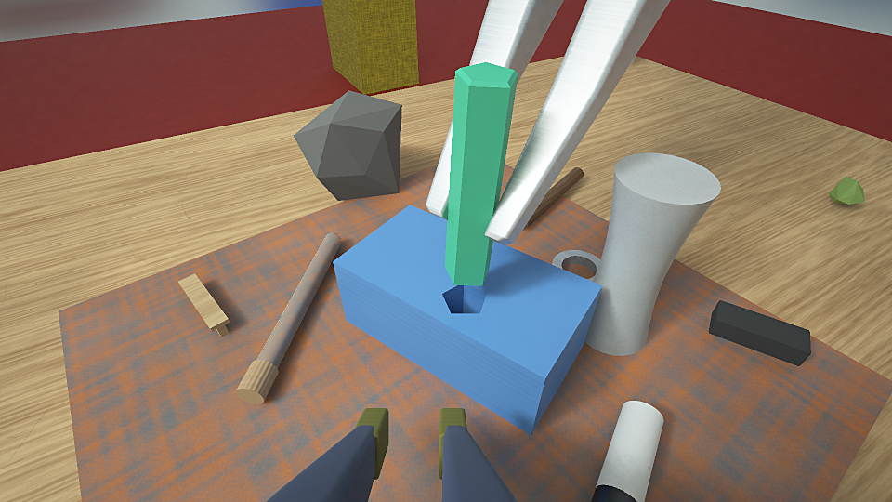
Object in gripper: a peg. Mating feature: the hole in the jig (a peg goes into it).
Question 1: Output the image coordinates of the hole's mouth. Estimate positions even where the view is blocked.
[464, 298]
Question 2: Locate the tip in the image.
[467, 273]
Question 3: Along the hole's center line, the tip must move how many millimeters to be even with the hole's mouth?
12.2 mm
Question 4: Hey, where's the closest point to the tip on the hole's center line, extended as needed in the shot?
[465, 275]
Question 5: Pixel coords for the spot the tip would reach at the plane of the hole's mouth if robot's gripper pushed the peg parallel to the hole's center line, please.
[466, 296]
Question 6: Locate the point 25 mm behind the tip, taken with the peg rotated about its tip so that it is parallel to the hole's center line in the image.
[469, 217]
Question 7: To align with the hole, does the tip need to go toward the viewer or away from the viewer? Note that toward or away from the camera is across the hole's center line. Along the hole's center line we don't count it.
toward
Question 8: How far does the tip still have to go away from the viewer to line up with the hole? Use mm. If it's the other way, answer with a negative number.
-1.1
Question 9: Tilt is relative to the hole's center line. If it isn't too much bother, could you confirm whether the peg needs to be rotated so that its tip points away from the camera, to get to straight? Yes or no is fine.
No
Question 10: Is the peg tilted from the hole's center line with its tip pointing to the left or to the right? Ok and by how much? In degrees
2.7° left
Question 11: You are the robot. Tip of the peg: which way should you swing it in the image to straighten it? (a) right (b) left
a
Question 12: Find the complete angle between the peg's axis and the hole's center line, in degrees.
3.2
